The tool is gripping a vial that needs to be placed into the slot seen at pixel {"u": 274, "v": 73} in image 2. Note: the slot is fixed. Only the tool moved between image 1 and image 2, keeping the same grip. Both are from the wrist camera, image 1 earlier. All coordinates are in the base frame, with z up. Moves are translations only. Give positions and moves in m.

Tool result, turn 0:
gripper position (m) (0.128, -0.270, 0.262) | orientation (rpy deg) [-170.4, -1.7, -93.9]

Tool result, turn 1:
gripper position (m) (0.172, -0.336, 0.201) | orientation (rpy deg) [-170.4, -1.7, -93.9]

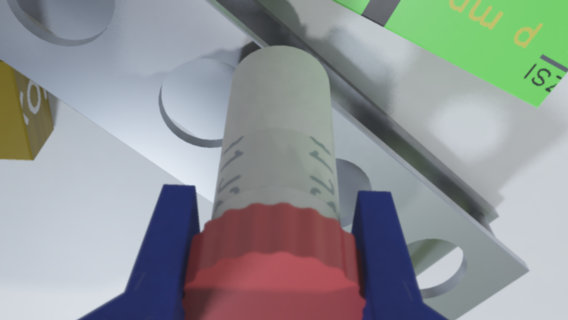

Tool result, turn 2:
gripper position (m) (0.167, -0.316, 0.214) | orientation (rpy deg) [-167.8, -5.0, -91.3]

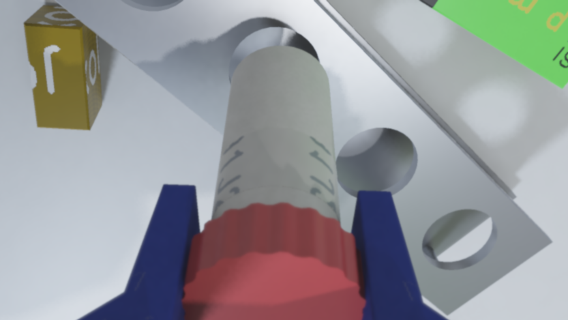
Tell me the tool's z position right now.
0.214 m
